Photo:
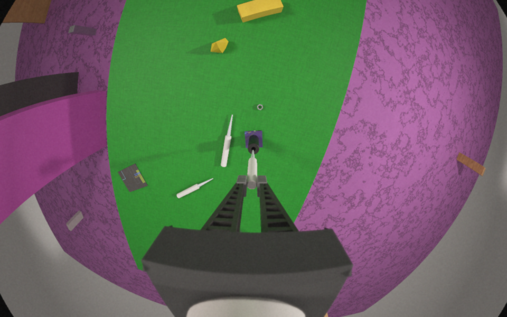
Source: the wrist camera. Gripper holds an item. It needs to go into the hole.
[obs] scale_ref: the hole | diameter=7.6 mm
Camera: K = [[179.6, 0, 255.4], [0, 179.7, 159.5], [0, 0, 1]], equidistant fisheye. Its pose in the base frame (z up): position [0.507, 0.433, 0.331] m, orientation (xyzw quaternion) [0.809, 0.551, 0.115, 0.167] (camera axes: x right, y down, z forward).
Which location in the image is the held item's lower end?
x=253, y=150
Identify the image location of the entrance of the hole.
x=253, y=149
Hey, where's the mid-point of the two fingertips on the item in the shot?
x=252, y=182
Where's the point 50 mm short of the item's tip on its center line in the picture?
x=252, y=163
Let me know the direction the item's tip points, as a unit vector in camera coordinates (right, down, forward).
[0.00, -0.39, 0.92]
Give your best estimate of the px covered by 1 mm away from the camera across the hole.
0.6
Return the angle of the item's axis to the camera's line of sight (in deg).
20°
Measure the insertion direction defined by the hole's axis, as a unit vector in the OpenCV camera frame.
[0.00, -0.40, 0.92]
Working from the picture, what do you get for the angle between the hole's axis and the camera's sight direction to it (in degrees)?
20°
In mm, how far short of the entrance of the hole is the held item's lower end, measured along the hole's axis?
Hard to tell at this size: roughly 0 to 20 mm. A closer look would settle it.
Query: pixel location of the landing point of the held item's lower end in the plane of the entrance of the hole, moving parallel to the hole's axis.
x=253, y=148
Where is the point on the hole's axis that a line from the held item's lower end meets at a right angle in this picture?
x=253, y=150
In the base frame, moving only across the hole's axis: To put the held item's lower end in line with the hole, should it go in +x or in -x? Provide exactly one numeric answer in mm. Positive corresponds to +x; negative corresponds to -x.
0
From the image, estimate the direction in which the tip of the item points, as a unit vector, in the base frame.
[0.00, 0.00, -1.00]
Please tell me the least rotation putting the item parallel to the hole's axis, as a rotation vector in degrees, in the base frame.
[0, 0, 0]
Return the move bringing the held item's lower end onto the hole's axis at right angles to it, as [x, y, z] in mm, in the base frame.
[0.5, 0.5, 0.0]
